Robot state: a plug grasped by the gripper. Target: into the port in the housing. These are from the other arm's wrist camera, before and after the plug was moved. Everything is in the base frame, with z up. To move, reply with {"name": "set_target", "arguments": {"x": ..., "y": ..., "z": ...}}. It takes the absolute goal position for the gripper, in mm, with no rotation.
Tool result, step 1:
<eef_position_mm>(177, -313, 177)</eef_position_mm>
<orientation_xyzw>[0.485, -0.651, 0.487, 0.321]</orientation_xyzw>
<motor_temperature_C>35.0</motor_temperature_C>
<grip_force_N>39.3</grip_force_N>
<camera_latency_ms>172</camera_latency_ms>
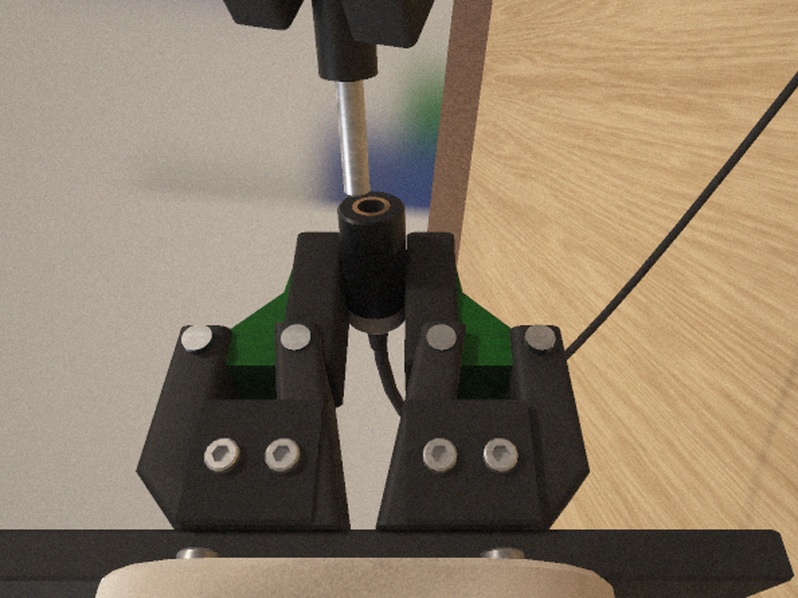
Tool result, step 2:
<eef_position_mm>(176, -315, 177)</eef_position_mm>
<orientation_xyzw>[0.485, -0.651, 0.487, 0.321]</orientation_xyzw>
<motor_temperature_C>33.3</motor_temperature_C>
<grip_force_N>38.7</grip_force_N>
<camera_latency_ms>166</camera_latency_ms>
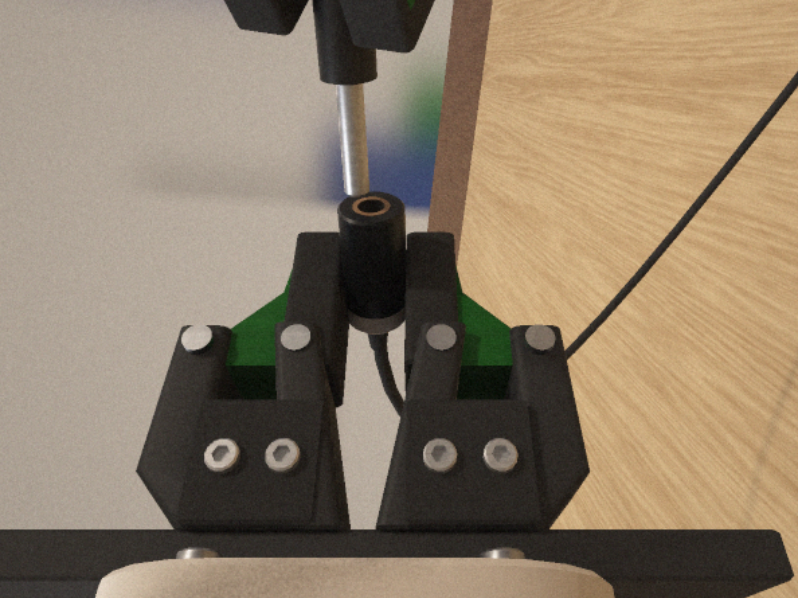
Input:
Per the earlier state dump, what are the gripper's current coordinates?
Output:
(176, -315, 177)
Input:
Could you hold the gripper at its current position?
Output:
{"name": "set_target", "arguments": {"x": 176, "y": -315, "z": 177}}
